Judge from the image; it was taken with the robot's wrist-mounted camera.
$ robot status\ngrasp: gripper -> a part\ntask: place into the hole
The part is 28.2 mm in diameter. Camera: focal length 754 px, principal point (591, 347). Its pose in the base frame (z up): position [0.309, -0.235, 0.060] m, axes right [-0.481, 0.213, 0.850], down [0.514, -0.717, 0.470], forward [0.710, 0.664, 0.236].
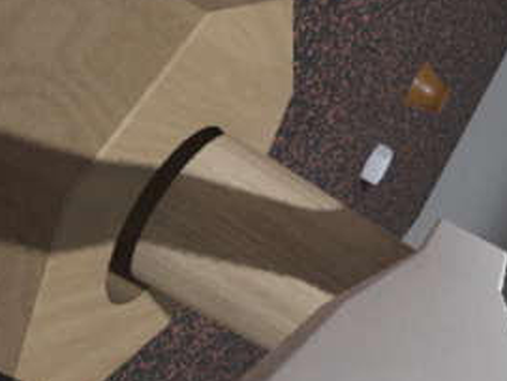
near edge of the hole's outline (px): (136, 199)
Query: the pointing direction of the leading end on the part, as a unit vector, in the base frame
[-0.06, 0.03, -1.00]
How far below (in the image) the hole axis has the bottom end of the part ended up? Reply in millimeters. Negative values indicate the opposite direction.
-3
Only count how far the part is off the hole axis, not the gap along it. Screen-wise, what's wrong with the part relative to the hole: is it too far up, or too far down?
It's too far up on the screen.
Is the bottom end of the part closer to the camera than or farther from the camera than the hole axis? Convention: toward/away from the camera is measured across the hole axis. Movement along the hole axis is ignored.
farther
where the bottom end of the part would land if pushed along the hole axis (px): (181, 203)
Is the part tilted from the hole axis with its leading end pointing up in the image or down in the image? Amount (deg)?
3 degrees up
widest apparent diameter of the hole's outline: 205 px
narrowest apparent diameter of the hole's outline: 66 px
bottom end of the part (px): (187, 206)
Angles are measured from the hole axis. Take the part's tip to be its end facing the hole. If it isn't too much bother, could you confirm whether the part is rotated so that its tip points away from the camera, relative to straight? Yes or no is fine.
No
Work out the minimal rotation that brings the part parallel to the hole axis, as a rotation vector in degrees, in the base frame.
[-1, -3, 0]
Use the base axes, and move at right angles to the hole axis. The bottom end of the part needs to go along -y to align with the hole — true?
yes
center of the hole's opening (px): (170, 216)
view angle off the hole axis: 74 degrees
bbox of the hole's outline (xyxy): [105, 125, 226, 304]
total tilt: 4 degrees
